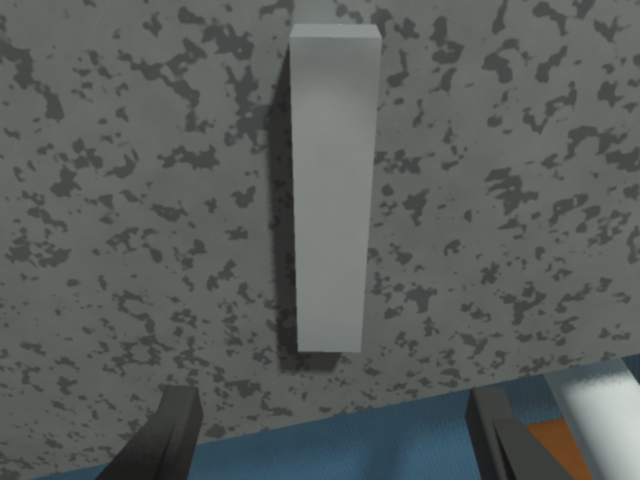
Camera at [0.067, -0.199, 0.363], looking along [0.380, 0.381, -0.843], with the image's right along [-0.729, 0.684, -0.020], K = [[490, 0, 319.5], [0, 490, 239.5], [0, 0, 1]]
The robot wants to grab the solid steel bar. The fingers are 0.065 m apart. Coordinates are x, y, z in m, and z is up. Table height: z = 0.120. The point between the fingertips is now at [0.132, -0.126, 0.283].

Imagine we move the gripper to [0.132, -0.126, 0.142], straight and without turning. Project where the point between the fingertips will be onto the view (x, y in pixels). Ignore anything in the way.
[332, 165]

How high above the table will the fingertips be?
0.022 m

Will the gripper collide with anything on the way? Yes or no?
No
